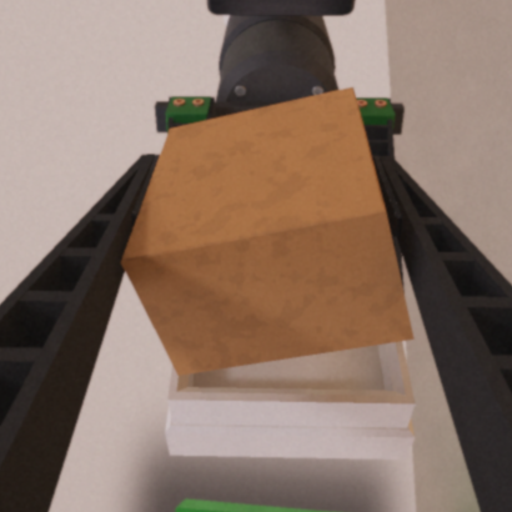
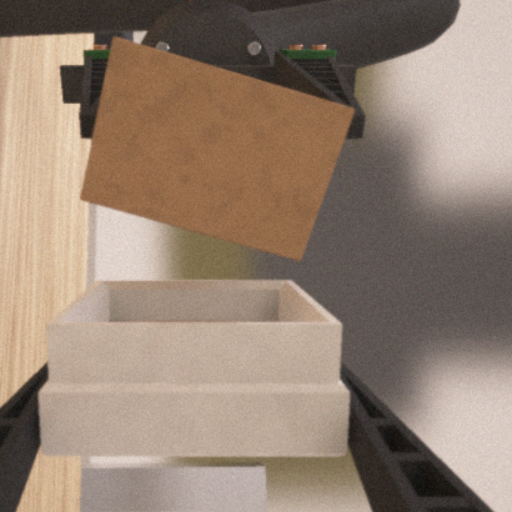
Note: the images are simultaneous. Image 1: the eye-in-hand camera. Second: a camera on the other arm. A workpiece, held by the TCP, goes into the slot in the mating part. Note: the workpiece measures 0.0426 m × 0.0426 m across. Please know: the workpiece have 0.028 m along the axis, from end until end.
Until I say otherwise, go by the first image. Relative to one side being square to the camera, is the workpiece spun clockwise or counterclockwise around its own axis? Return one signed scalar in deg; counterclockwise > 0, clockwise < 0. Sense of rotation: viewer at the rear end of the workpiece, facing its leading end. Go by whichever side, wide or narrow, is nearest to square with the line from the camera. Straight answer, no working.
-13
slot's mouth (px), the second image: (194, 297)

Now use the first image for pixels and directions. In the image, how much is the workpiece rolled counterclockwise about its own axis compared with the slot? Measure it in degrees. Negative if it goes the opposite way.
0
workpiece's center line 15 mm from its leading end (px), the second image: (213, 141)
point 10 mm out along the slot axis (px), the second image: (194, 251)
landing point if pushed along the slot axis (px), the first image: (288, 320)
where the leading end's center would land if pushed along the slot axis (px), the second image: (194, 291)
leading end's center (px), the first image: (290, 270)

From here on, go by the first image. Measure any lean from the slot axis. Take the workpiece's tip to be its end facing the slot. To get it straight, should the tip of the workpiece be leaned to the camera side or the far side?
Lean it 9° to the far side.

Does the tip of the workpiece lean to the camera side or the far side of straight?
It leans to the camera side, by 9°.
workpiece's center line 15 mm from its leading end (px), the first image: (272, 215)

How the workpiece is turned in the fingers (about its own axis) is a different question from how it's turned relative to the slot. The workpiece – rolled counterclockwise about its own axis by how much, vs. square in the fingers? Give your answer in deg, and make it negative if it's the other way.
-1
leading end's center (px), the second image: (194, 209)
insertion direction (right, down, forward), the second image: [0.00, 0.98, 0.18]
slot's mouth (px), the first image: (287, 293)
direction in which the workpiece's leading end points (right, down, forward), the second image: [-0.27, 0.90, 0.34]

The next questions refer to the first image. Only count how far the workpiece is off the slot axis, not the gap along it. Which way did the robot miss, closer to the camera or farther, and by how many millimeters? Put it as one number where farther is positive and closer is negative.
-7 mm

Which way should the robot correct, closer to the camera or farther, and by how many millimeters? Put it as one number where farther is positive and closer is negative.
+7 mm
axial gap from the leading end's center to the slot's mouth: 19 mm
